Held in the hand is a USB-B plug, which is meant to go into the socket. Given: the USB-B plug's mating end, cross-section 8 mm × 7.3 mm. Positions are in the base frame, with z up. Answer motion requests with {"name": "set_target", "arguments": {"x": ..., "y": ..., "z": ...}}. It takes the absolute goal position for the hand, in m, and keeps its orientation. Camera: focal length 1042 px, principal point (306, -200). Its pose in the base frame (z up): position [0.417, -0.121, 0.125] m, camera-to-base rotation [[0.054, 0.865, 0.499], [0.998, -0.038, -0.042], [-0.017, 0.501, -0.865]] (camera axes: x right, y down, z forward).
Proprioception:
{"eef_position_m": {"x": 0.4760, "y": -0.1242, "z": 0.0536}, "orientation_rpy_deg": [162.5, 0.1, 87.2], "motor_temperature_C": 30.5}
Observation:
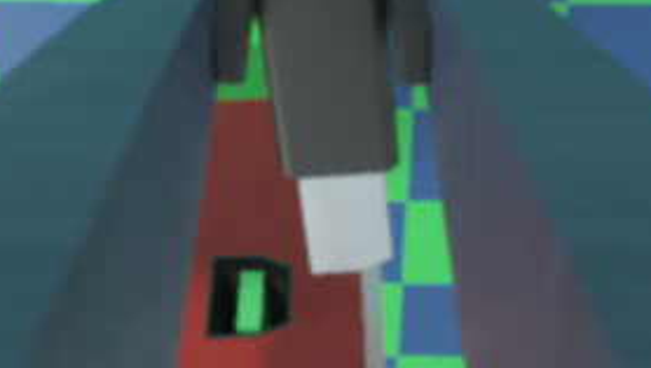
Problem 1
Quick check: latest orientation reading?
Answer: [162.5, 0.1, 87.2]
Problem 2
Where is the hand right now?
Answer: {"x": 0.4760, "y": -0.1242, "z": 0.0536}
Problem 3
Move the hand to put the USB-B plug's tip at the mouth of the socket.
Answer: {"name": "set_target", "arguments": {"x": 0.4854, "y": -0.1347, "z": 0.0528}}
